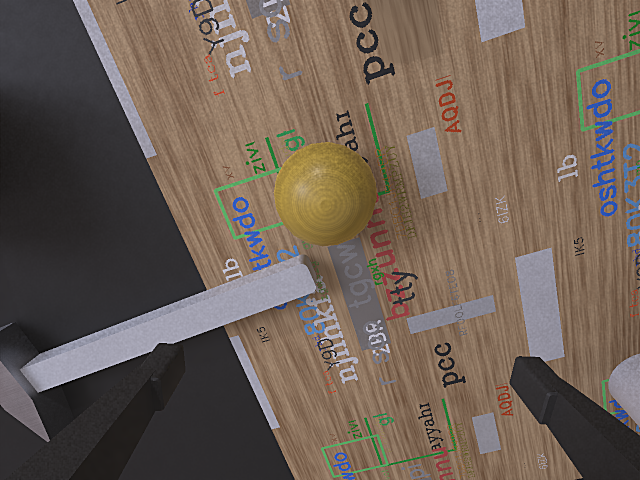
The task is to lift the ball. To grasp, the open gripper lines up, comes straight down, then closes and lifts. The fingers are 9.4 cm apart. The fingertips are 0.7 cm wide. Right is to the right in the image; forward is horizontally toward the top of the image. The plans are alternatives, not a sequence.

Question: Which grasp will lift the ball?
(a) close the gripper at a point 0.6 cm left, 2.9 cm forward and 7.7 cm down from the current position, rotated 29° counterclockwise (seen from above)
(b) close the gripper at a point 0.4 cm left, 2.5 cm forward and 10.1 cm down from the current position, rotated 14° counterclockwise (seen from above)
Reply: (b)

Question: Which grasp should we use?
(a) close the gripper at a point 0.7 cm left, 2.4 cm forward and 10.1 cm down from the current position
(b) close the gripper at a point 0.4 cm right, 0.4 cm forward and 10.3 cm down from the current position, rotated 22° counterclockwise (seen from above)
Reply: (a)

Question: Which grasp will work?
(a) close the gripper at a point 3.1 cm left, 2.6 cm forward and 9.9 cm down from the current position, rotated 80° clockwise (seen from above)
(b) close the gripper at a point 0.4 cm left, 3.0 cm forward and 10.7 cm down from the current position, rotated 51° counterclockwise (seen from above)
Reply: (b)

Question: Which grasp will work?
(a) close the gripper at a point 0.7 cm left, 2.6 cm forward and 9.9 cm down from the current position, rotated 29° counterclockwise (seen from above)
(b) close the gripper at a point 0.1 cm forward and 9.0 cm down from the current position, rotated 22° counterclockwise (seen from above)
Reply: (a)

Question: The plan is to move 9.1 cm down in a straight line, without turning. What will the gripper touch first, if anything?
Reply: Nothing
